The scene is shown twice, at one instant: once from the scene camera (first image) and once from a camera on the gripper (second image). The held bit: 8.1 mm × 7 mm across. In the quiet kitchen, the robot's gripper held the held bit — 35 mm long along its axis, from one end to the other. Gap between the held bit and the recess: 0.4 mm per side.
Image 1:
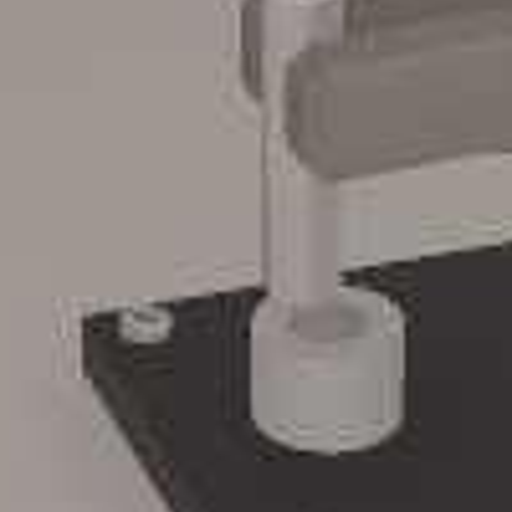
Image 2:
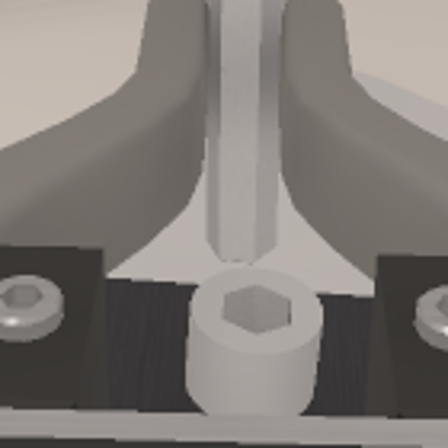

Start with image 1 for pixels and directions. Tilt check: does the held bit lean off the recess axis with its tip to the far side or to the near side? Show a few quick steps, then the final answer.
Tip at (301, 289)
30 mm back along its center line: (301, 26)
If it were straight, that would be at (304, 16)
The difference has a component of 9.1 px to the near side
At about 4.57 px/mm, that's 9.1 / 4.57 = 2.0 mm
Its tail end leans asin(2.0 / 30) = 4° that way, so its tip points to the far side
So: far side
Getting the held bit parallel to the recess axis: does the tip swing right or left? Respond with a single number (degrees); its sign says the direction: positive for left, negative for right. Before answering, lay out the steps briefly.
Tip at (301, 289)
30 mm back along its center line: (301, 26)
If it were straight, that would be at (304, 16)
The difference has a component of 2.8 px left
At about 10.63 px/mm, that's 2.8 / 10.63 = 0.3 mm
Its tail end leans asin(0.3 / 30) = 1° that way, so its tip points right
So: 1
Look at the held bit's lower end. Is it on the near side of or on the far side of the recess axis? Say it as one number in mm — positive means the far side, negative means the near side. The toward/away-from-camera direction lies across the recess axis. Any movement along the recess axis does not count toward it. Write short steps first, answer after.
Image 1: tip at (301, 289), recess at (328, 321)
Image 2: tip at (240, 246), recess at (257, 308)
Let g be the gap along the axis, d the offset away from image 1's camera, and s the offset to the right in image 1
s ≈ -2.7 mm
In image 1 it looks 3.1 mm out along the axis: 0.86 g + 0.51 d = 3.1
In image 2 it looks -2.6 mm across the axis (right is positive): 0.95 d - 0.3 s = -2.6
Solving: g = 5.7 mm, d = -3.6 mm
So: -3.6
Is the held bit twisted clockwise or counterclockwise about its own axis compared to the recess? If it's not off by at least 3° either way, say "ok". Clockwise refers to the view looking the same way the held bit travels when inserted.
counterclockwise
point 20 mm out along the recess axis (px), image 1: (330, 145)
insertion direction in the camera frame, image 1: [0.05, 0.88, 0.48]
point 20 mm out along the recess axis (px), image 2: (272, 161)
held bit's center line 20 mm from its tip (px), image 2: (244, 93)
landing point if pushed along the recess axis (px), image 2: (237, 286)
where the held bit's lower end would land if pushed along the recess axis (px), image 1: (300, 339)
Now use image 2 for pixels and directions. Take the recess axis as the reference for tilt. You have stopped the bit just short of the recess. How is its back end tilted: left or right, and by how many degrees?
Left, 3°
